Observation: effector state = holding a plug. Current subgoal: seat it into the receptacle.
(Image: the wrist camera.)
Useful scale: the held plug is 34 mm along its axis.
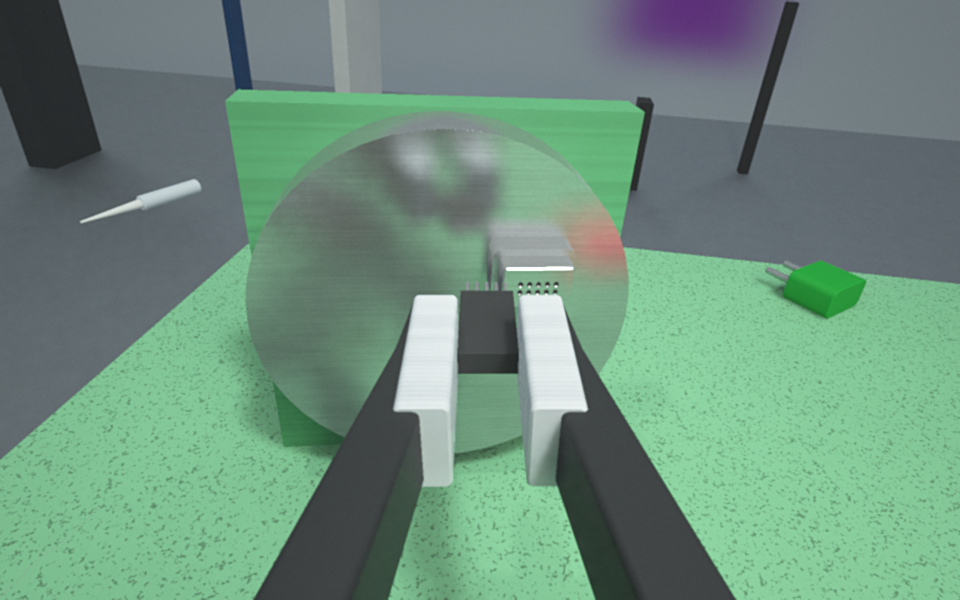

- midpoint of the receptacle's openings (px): [538, 288]
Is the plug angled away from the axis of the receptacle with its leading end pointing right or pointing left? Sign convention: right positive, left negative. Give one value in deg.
6
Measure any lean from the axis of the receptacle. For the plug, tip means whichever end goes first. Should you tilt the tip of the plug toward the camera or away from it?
toward
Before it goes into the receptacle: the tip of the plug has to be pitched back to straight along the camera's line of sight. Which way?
Toward the lens
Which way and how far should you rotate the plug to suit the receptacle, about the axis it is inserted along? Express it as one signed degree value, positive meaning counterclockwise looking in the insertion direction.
-3°
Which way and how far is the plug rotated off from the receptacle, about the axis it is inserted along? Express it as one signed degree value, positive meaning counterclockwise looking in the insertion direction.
+3°
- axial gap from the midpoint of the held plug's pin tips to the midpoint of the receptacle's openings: 1.9 mm
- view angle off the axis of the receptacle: 33 deg
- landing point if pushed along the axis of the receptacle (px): [485, 284]
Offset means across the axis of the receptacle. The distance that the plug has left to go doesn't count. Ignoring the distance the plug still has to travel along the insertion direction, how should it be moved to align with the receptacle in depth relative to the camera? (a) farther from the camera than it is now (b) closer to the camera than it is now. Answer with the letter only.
a
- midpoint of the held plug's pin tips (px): [486, 287]
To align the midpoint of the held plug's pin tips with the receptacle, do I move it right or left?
right
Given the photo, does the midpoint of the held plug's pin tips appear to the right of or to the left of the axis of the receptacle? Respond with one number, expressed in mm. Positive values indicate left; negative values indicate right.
13.5
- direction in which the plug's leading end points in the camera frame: [0.00, -0.51, 0.86]
